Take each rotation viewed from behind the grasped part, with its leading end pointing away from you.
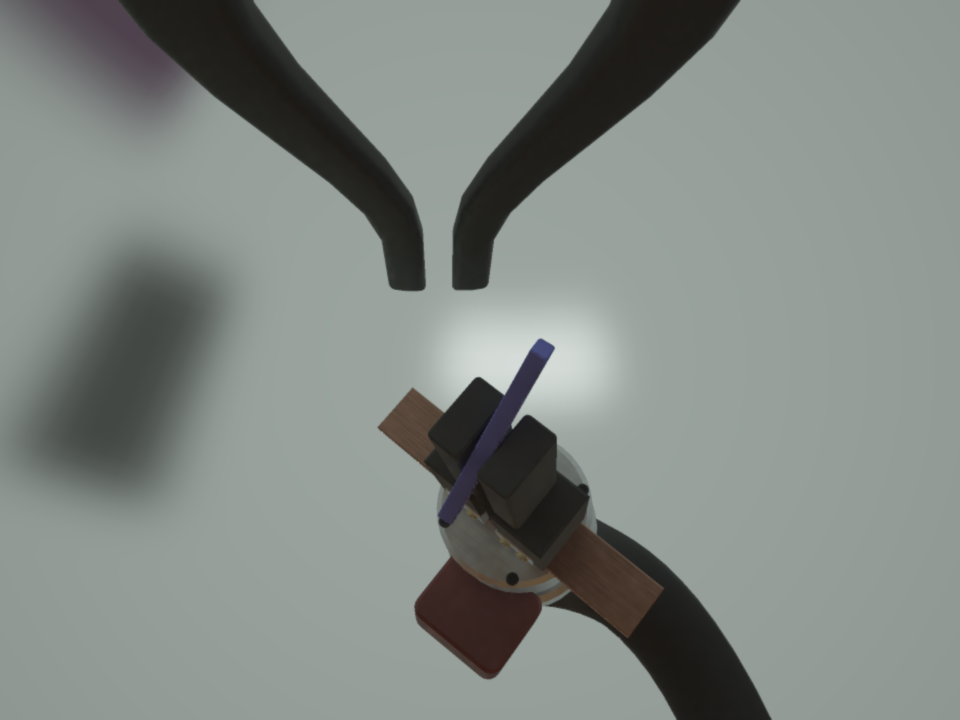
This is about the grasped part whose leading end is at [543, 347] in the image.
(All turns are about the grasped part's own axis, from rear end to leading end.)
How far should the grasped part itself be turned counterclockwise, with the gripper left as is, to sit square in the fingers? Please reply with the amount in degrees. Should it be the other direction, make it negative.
12
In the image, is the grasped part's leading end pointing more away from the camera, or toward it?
Toward
